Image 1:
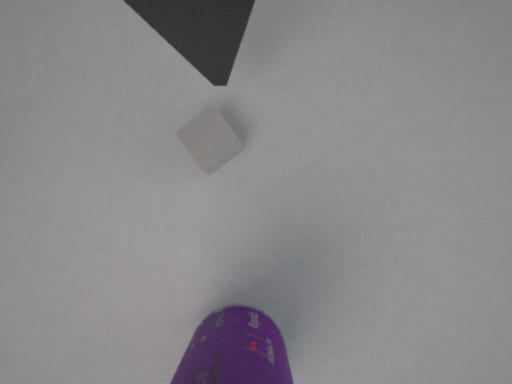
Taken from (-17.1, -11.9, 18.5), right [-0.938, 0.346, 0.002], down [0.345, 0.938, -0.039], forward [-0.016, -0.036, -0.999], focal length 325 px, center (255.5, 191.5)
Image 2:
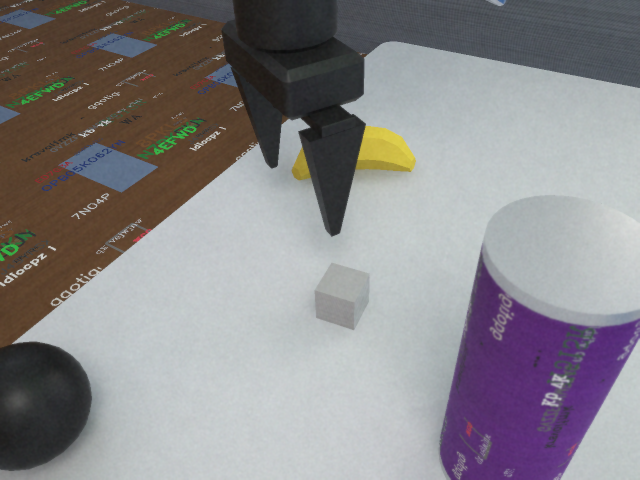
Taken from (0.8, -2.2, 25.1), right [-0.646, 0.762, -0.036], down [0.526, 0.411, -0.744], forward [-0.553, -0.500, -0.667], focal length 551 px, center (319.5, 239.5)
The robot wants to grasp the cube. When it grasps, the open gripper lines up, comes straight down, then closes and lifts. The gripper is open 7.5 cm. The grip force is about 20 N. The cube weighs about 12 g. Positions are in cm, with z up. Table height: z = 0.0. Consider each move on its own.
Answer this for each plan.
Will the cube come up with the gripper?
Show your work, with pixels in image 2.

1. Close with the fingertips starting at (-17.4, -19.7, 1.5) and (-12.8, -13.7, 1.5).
Open fingertips: (309, 252) and (336, 347)
Their height above the table: 1.5 cm
Way in: clear.
The fingers overlap it by 0.9 cm from their tips.
They meet a corner or a slope.
That's too steep for friction to hold.
Answer: No

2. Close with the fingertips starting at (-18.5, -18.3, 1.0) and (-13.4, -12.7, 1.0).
Open fingertips: (337, 257) and (359, 354)
Their height above the table: 1.0 cm
Way in: clear.
The fingers overlap it by 1.4 cm from their tips.
Width at the pads: 3.1 cm
Once gripped, the pads press on it about 5° from head-on.
Weight: about 12 g
Center of mass: (342, 296), 0.3 cm horizontally from the middle of where it's gripped
The pads can hold that.
Answer: Yes

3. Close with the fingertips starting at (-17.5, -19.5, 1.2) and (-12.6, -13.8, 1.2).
Open fingertips: (312, 254) and (332, 350)
Their height above the table: 1.2 cm
Way in: clear.
The fingers overlap it by 1.2 cm from their tips.
They meet a corner or a slope.
That's too steep for friction to hold.
Answer: No
